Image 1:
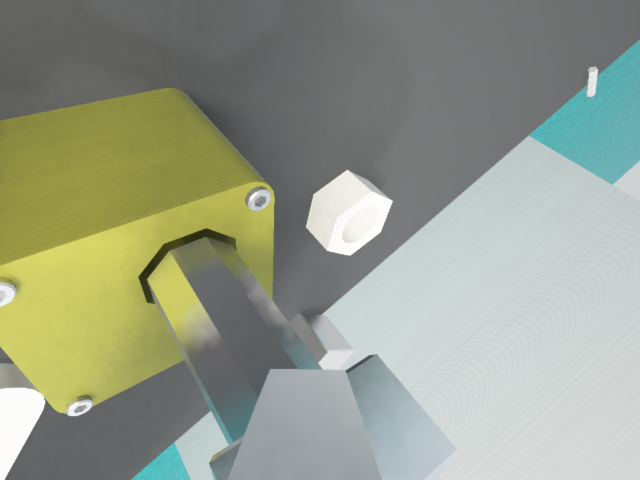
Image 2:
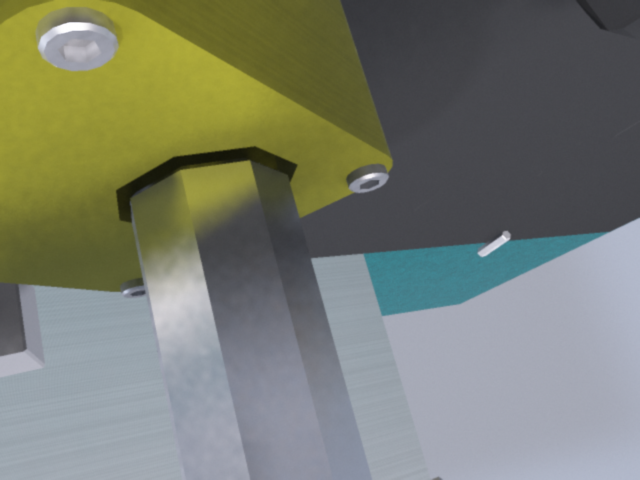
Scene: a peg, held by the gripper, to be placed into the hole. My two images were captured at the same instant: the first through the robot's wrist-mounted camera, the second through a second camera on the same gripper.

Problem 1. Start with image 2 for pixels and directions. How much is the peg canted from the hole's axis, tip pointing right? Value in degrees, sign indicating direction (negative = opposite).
-0.2

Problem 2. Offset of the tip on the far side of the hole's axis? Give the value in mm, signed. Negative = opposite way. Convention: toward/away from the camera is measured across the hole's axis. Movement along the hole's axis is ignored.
-0.1
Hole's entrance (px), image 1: [192, 270]
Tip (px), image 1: [192, 270]
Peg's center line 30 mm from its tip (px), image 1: [244, 355]
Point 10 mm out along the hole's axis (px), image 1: [207, 295]
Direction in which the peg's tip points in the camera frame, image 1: [-0.58, -0.62, 0.54]
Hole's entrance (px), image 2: [207, 192]
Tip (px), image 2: [207, 193]
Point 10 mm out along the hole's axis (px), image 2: [221, 253]
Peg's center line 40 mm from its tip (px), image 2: [270, 460]
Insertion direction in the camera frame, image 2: [-0.26, -0.92, 0.29]
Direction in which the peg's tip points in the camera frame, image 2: [-0.26, -0.92, 0.29]
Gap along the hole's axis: 0.2 mm
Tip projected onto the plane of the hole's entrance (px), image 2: [207, 192]
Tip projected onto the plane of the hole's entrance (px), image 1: [191, 270]

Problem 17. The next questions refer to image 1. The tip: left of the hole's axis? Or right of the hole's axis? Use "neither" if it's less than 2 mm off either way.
neither
